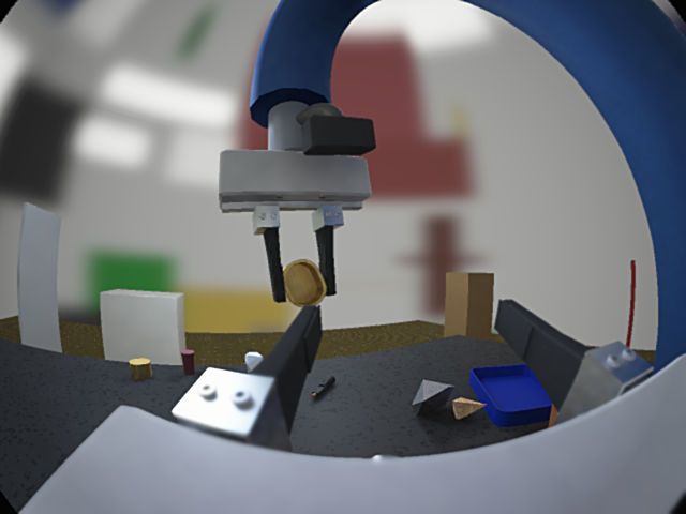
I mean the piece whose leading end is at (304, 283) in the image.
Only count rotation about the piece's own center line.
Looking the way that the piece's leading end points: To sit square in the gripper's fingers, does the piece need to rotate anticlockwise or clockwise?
Anticlockwise
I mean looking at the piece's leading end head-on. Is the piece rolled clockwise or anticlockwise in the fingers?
Anticlockwise
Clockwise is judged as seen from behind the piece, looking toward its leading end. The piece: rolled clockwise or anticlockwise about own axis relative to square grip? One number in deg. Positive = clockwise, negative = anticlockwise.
19
